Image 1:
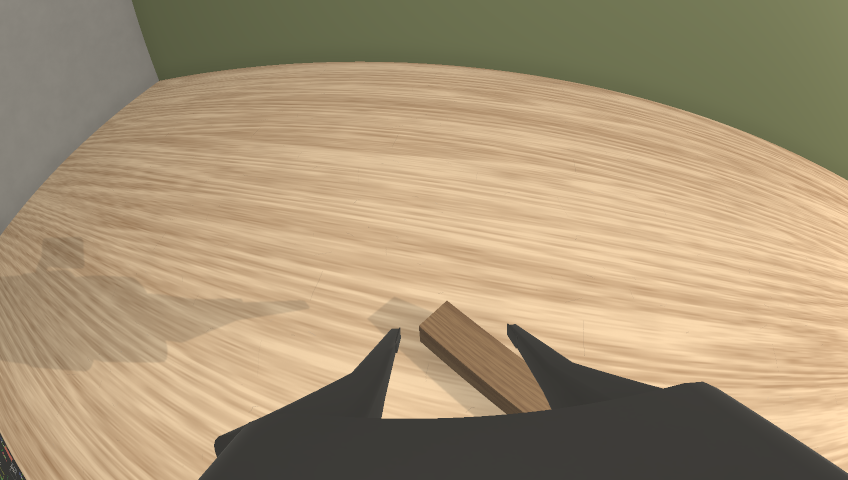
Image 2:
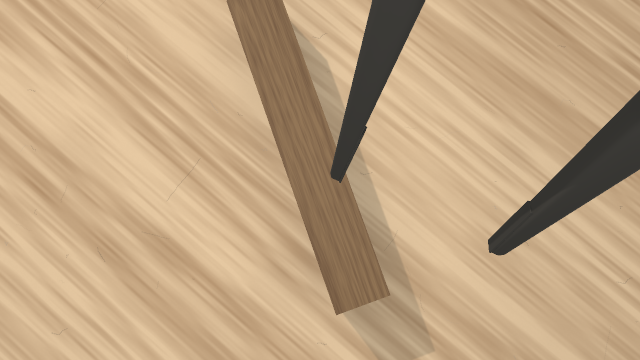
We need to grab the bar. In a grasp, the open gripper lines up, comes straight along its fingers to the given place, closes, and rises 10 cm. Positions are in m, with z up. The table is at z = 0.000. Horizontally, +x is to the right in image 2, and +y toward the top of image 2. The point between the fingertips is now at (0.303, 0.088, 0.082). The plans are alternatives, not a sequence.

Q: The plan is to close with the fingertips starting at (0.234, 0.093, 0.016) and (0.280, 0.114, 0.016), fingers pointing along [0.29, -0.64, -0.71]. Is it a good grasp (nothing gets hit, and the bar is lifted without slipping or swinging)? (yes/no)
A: no

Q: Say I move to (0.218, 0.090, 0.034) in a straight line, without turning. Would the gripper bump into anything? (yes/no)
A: no

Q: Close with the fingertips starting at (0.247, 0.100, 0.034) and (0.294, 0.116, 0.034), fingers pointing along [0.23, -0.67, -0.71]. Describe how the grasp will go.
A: The fingers miss it, and close on air.

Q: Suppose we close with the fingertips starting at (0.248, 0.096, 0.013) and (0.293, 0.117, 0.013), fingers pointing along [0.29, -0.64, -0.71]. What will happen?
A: It's held firmly, and lifts cleanly.

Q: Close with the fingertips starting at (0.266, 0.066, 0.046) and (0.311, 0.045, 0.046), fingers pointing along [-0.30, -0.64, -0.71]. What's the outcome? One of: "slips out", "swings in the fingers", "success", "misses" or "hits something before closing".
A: misses

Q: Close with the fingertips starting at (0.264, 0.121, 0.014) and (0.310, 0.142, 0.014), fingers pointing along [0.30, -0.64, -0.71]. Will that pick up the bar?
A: No
